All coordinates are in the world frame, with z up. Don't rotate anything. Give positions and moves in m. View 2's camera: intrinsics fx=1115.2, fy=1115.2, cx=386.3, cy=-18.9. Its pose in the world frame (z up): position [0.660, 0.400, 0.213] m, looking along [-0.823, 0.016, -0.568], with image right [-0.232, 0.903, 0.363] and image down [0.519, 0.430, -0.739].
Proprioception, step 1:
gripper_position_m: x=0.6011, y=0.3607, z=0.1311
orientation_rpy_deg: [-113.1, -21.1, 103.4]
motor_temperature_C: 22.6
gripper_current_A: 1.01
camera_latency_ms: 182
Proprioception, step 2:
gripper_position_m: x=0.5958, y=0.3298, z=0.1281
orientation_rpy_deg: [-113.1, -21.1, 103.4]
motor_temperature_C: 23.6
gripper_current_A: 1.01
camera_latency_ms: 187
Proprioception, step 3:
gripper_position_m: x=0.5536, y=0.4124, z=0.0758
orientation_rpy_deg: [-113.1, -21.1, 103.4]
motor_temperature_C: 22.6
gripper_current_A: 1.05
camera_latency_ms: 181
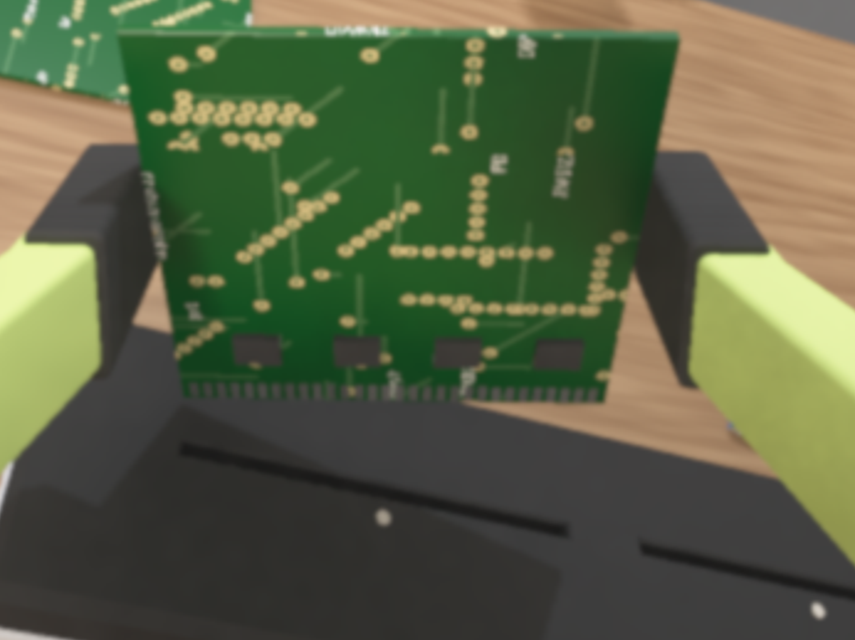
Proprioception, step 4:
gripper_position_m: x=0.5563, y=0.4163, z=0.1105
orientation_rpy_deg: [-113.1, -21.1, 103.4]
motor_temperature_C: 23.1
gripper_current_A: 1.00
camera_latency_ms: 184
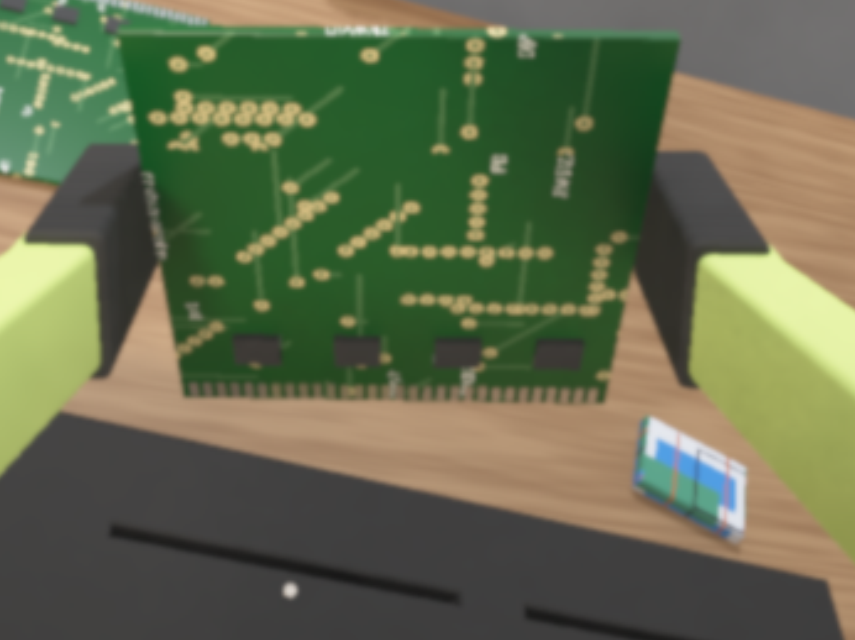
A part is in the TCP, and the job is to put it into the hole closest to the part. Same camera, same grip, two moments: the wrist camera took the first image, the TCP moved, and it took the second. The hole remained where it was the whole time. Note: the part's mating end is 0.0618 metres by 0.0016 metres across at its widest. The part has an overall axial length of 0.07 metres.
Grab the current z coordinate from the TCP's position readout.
0.1105 m

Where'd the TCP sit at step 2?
x=0.5958, y=0.3298, z=0.1281

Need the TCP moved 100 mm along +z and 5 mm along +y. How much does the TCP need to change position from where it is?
x=0.0000, y=0.0050, z=0.1000

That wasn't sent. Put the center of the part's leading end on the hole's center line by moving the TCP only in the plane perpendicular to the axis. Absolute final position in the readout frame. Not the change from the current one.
x=0.5597, y=0.4174, z=0.1105
